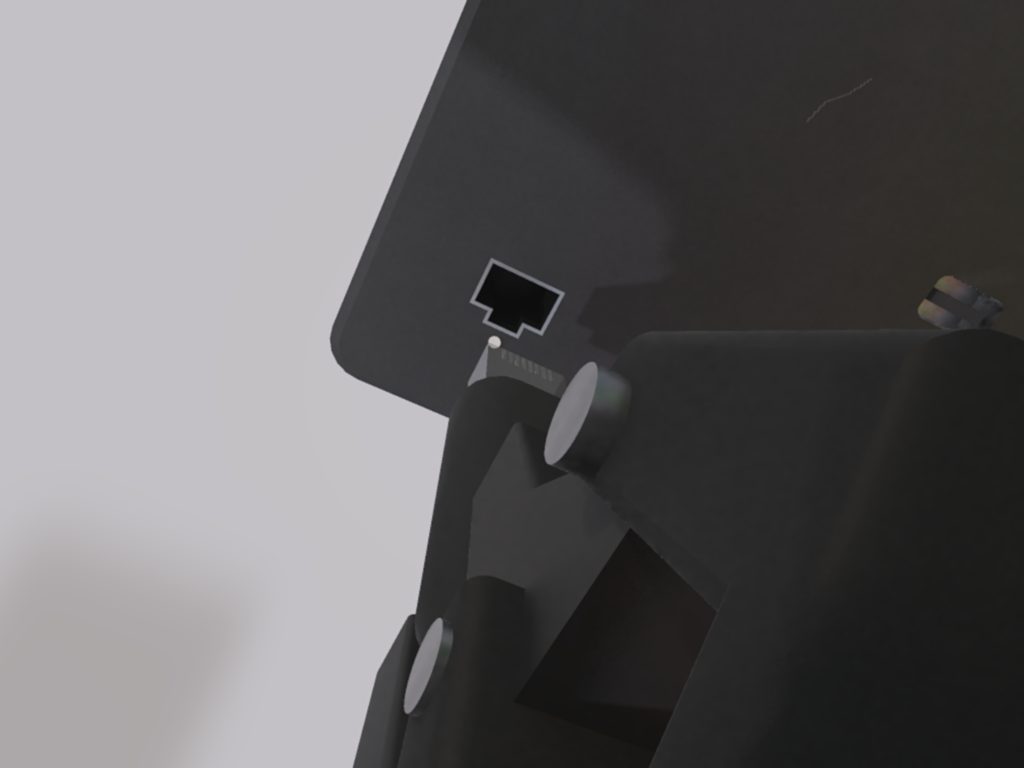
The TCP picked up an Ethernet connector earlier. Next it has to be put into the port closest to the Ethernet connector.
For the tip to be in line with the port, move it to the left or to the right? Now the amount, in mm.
right, 0.6 mm
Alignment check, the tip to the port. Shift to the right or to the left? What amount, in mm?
right, 0.6 mm
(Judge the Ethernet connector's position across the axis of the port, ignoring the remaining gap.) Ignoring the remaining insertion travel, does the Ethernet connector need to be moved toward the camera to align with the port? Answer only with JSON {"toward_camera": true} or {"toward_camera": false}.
{"toward_camera": true}
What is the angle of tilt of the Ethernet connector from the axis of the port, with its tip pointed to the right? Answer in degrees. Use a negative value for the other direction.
0.3
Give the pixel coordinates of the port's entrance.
(517, 297)
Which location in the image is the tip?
(516, 378)
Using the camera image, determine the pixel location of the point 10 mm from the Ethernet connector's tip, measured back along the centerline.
(516, 410)
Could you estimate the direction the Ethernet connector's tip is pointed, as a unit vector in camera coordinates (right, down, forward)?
[0.00, -0.41, 0.91]
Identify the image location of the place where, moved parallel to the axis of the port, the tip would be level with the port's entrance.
(514, 327)
